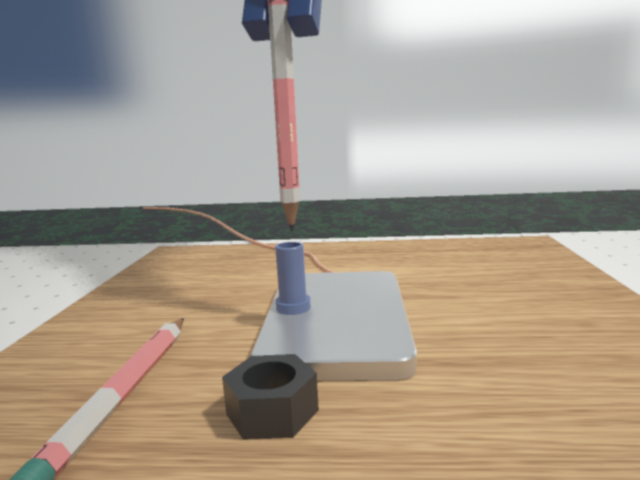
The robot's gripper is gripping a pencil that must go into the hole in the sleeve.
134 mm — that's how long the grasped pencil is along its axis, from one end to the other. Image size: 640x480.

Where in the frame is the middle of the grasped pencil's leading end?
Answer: [291, 231]
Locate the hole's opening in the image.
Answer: [289, 244]
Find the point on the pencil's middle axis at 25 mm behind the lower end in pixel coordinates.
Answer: [289, 185]
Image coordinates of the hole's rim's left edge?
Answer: [277, 245]
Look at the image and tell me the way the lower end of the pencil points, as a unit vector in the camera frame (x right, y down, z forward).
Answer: [0.04, 0.97, 0.25]
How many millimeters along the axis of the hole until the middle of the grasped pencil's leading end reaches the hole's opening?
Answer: 6.1 mm
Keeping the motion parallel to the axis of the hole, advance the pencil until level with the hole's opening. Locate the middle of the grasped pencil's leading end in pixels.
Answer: [292, 242]
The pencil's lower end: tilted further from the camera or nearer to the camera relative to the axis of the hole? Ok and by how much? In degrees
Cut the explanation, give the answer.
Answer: 0°
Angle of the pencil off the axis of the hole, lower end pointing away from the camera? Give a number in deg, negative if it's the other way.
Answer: 0
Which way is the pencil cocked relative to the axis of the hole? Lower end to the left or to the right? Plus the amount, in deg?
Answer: 1° left
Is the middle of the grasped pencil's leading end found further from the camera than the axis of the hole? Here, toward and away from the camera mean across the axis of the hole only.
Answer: Yes
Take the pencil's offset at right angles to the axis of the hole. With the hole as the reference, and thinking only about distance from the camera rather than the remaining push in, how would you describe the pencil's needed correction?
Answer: Closer to the camera
